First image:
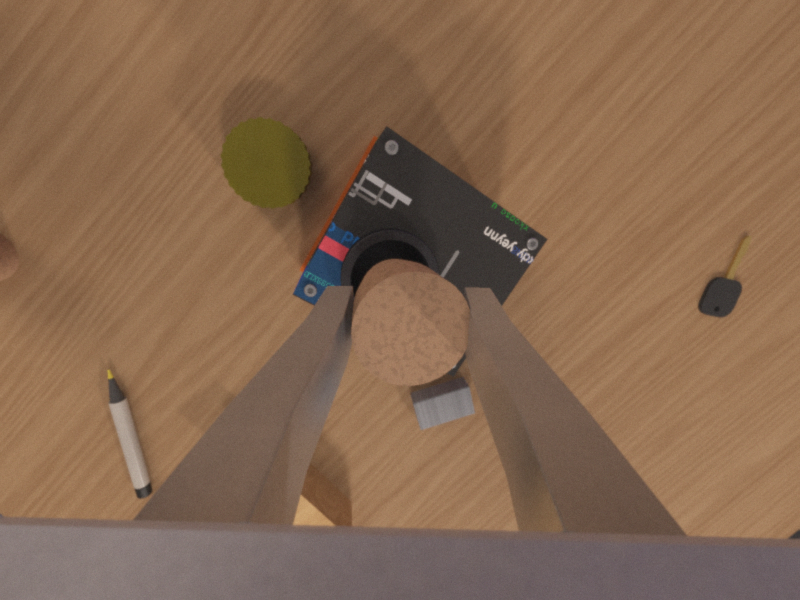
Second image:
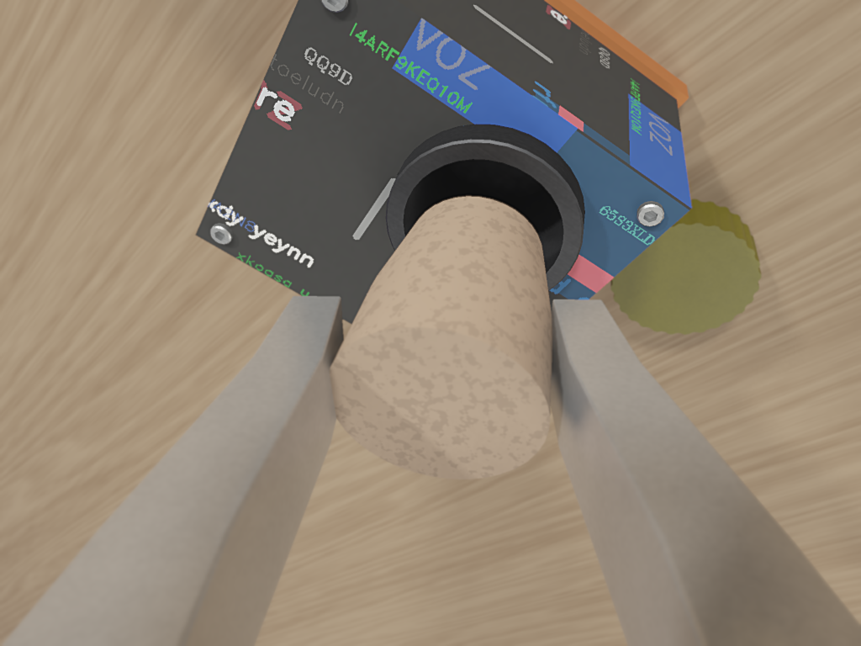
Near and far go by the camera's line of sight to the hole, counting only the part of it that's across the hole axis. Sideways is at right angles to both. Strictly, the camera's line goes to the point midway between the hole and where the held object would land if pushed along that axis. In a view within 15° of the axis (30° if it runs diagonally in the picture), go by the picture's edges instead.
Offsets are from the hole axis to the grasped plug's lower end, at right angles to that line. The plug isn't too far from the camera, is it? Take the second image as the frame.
No, it isn't.
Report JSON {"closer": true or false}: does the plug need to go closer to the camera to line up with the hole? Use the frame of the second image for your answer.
{"closer": false}
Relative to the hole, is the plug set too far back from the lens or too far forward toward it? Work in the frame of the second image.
Too far forward toward the lens, 2.0 mm.
